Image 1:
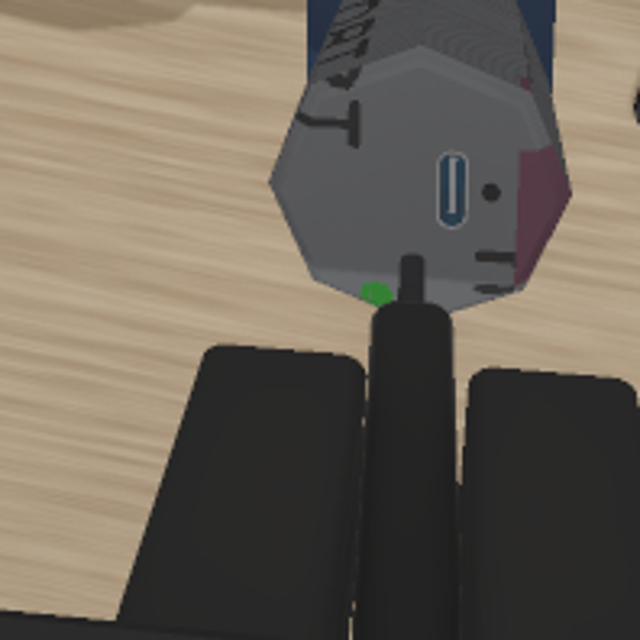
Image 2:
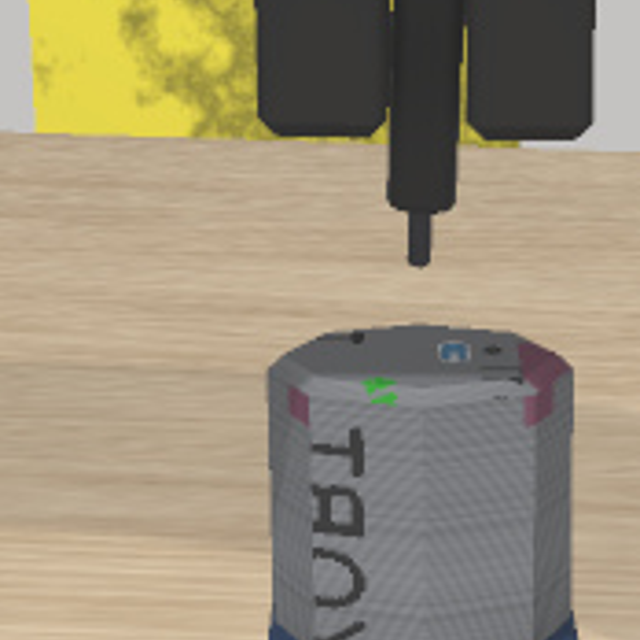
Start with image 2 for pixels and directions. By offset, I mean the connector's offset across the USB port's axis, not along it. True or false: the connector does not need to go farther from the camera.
False
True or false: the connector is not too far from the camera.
True
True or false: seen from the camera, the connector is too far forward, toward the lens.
True
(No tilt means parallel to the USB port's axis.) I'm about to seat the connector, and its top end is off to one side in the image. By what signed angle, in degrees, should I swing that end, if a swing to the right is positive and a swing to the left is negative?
-2.7°
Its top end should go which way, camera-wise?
Away from the camera.
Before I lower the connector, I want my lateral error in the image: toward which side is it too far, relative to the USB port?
The left.
